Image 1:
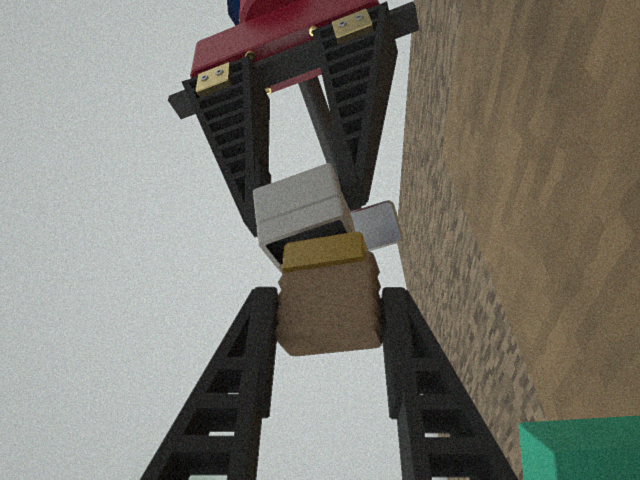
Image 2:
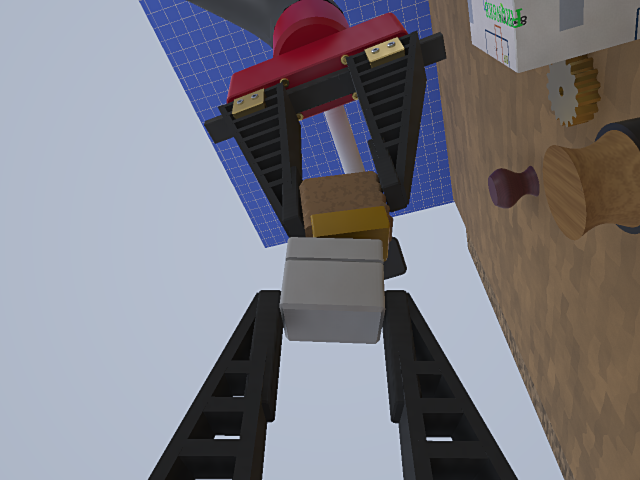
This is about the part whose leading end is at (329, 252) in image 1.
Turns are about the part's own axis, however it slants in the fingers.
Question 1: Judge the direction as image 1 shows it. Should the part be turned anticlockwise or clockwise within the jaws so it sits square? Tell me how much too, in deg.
Clockwise, 15.5 degrees
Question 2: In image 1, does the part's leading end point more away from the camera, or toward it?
Away
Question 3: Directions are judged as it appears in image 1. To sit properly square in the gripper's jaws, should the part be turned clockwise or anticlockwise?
Clockwise
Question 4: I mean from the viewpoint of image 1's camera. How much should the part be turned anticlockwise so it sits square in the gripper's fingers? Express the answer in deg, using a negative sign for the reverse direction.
-15.5
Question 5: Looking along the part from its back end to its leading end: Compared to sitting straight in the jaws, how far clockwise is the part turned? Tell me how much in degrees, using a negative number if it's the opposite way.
-15.5
